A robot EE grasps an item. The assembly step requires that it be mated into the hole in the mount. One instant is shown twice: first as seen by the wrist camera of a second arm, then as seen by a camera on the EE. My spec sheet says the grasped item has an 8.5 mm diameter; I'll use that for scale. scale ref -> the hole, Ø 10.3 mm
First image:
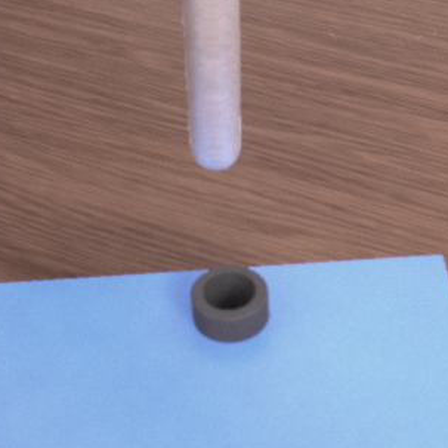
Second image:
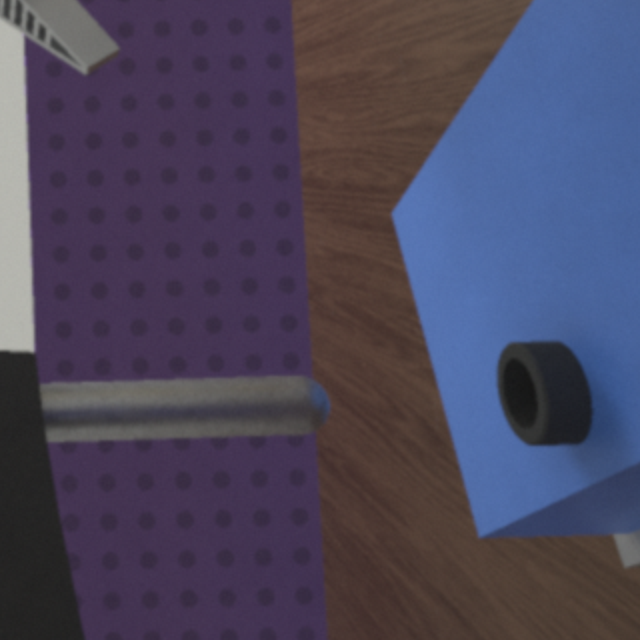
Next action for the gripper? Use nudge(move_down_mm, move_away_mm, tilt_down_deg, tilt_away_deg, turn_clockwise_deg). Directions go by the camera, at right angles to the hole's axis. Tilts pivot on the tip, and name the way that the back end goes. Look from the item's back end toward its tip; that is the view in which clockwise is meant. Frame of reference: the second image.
nudge(-0.7, 0.8, 0, -2, 0)
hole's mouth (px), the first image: (229, 290)
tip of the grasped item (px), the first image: (216, 164)
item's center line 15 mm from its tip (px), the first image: (213, 89)
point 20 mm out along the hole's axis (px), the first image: (222, 210)
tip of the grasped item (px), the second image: (328, 403)
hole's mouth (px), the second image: (519, 393)
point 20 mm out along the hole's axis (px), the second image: (387, 397)
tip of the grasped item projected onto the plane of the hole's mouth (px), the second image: (523, 398)
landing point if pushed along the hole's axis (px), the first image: (226, 287)
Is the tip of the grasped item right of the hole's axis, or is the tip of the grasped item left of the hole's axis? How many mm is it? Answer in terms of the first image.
left, 1 mm
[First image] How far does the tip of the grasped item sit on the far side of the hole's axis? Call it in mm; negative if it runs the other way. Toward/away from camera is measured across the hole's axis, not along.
1
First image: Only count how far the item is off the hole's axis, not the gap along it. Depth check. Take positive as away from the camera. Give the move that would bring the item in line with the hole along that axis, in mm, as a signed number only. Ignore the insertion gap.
-1
